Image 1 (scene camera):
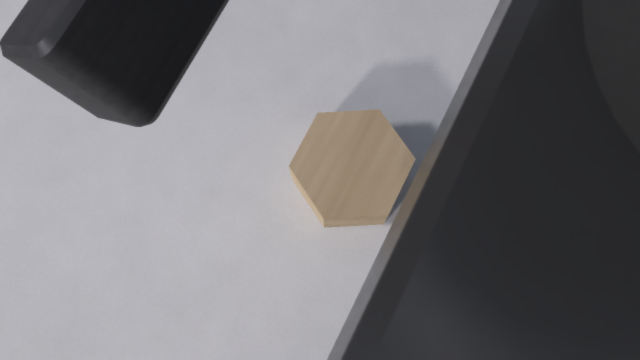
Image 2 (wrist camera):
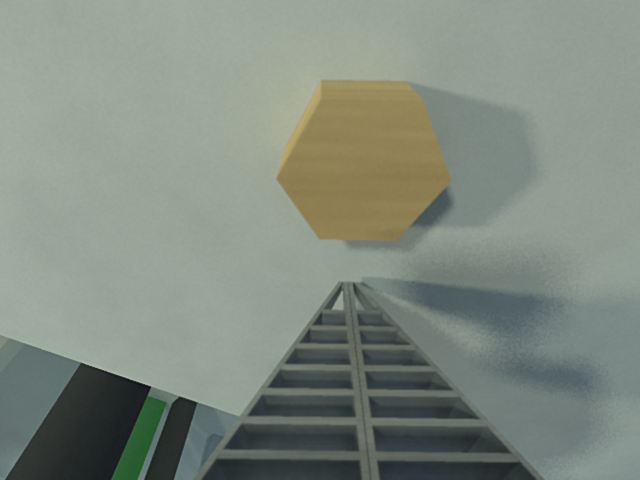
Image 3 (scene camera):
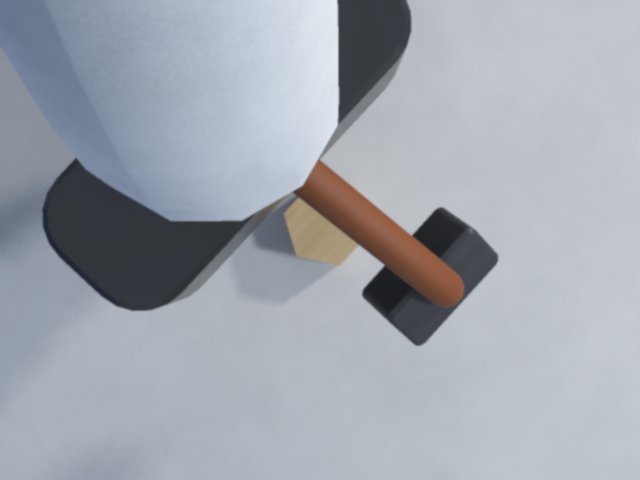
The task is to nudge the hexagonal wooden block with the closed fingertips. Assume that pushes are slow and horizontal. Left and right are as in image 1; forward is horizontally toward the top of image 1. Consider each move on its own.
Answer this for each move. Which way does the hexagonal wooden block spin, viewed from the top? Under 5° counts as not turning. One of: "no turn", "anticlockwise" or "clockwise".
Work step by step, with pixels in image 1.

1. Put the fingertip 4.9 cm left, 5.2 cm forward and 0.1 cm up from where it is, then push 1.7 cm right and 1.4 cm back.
Center of mass: (351, 169)
Path: (331, 89) to (381, 126)
Looking along the push, its line passes 1.9 cm left of the center of mass.
Pushing on the left turns it clockwise.
Answer: clockwise

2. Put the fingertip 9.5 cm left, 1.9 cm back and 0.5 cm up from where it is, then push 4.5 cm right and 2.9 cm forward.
Center of mass: (351, 169)
Path: (186, 293) to (328, 202)
Looking along the push, its line passes 0.5 cm right of the center of mass.
Pushing on the right turns it counterclockwise.
Answer: anticlockwise
